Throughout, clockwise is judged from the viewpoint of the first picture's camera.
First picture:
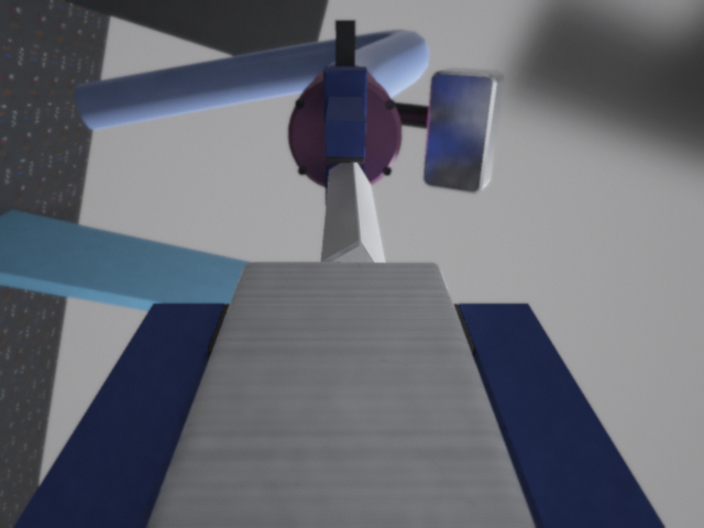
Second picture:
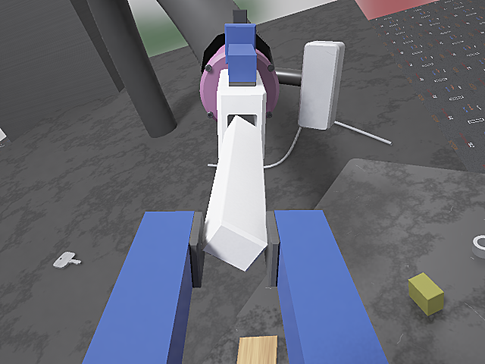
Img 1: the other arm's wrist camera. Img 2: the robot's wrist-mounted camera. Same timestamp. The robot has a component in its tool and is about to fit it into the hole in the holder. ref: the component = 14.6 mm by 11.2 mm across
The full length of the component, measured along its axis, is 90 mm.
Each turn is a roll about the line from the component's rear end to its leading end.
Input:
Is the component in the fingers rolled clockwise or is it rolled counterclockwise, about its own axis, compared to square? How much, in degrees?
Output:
counterclockwise, 32 degrees
